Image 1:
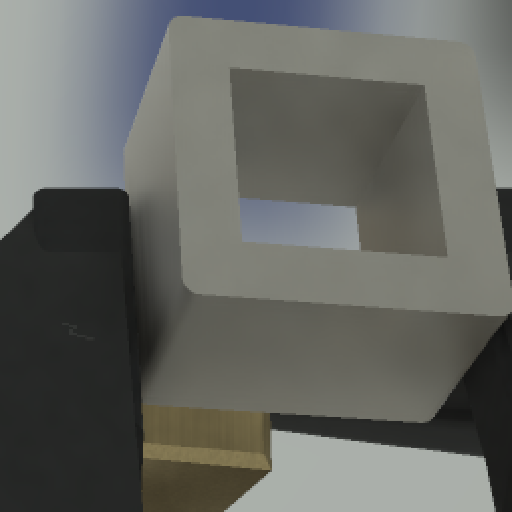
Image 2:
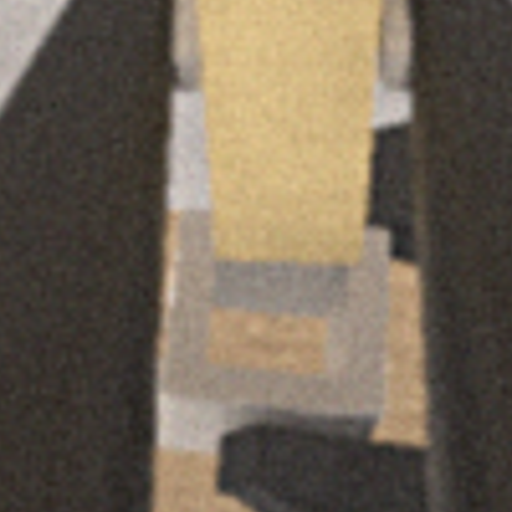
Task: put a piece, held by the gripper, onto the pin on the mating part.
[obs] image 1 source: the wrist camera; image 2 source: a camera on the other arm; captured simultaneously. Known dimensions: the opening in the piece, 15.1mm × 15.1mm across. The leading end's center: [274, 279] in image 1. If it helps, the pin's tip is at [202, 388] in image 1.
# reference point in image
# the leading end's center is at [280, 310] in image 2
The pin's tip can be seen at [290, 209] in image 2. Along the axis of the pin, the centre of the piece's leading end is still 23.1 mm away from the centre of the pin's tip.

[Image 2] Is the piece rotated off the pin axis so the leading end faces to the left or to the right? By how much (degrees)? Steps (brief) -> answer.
Leading end at [280, 310]
10 mm back along its center line: [269, 344]
If it were straight, that would be at [280, 350]
The difference has a component of 10.7 px to the left
At about 8.65 px/mm, that's 10.7 / 8.65 = 1.2 mm
Its back end leans asin(1.2 / 10) = 7° that way, so its leading end points to the right
So: Right, 7°

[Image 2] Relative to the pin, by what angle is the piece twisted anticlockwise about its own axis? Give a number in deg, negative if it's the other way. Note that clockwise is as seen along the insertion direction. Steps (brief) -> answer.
Across its leading end, its midline runs from [171, 297] to [388, 319]
Matched to the pin, that would run from [171, 298] to [388, 318]
So it's rolled about 0°
So: 0

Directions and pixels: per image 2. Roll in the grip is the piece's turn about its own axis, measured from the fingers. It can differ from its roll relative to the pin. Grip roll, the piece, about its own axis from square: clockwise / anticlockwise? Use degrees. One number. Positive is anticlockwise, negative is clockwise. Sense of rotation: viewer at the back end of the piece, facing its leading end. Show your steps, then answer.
Across its leading end, its midline runs from [171, 297] to [388, 319]
Square in the fingers, that would run from [171, 298] to [388, 318]
So it's rolled about 1° anticlockwise
So: 1

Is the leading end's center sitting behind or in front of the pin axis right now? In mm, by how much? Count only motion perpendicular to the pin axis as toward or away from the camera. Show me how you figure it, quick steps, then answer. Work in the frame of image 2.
Image 2: leading end at [280, 310], pin at [290, 209]
Image 1: leading end at [274, 279], pin at [202, 388]
Let g be the gap along the axis, d the offset away from image 2's camera, and s the offset to the right in image 2
s ≈ -1.1 mm
In image 2 it looks 11.6 mm out along the axis: 0.55 g - 0.84 d - 0.01 s = 11.6
In image 1 it looks -1.7 mm across the axis (right is positive): -0.79 d + 0.62 s = -1.7
Solving: g = 23.0 mm, d = 1.3 mm
So: Behind, 1.3 mm

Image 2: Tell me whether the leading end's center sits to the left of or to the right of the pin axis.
Left

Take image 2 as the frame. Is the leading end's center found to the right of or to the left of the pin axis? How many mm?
Left, 1.1 mm

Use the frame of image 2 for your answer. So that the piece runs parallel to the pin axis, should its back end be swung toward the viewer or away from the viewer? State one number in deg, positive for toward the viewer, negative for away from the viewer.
5

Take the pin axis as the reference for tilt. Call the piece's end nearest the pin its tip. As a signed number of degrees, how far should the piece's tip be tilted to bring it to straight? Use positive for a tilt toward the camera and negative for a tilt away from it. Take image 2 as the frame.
-5°
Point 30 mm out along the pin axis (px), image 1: [320, 262]
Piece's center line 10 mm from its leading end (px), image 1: [307, 215]
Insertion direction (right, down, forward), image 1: [-0.23, 0.40, 0.88]
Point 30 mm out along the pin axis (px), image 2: [290, 348]
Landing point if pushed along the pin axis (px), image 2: [279, 198]
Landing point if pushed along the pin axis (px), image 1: [188, 374]
